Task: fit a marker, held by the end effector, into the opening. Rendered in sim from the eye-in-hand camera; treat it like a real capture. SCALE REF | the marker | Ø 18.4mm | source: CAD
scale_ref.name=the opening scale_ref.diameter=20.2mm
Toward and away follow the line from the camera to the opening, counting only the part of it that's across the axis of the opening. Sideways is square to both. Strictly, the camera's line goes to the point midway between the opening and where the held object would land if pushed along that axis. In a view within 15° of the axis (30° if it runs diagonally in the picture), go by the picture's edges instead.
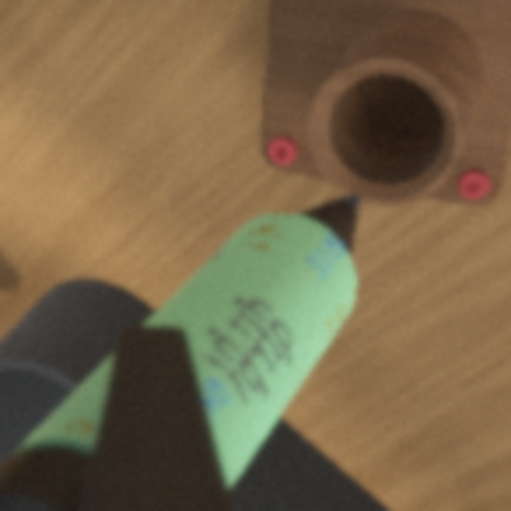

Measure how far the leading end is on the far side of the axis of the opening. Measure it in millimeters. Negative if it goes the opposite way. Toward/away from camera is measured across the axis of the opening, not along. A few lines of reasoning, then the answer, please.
Leading end at (354, 198), opening at (383, 135)
Gap along the axis ≈ 24.4 mm
Pushed straight in, it lands at (386, 139)
Its miss has a component of 3.2 px farther from the camera
Scale that way ≈ 5.48 px/mm
Offset = 3.2 / 5.48 = 0.6 mm
Answer: 0.6
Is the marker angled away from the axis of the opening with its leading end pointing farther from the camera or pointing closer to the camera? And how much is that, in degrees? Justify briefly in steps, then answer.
If it were straight, the marker would be seen about 28° from end-on
It's seen about 26° from end-on
Its back end leans 28 - 26 = 2° closer to the camera, so its leading end points farther from the camera
Answer: Farther, 2°
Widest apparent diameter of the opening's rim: 118 px
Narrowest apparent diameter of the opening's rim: 110 px
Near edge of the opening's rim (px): (410, 84)
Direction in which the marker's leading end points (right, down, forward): [0.43, -0.45, 0.78]
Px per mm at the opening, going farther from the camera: 5.5
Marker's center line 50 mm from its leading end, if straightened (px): (260, 374)
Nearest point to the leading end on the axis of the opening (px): (351, 193)
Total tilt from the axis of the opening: 6°
